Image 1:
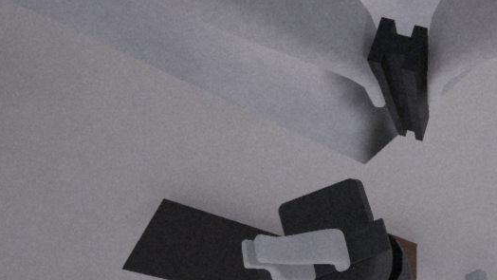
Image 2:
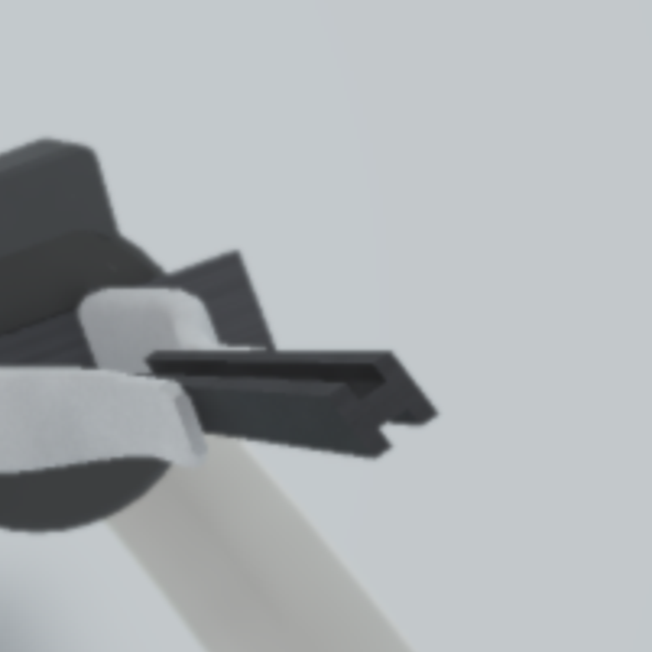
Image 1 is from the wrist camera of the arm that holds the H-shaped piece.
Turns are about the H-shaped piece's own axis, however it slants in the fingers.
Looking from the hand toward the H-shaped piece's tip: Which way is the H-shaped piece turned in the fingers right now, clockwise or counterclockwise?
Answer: Clockwise

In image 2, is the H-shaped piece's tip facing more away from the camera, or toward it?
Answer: Toward

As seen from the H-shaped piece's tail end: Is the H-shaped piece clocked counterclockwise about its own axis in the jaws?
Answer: No

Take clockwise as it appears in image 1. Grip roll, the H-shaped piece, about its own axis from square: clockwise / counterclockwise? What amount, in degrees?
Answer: Clockwise, 16°
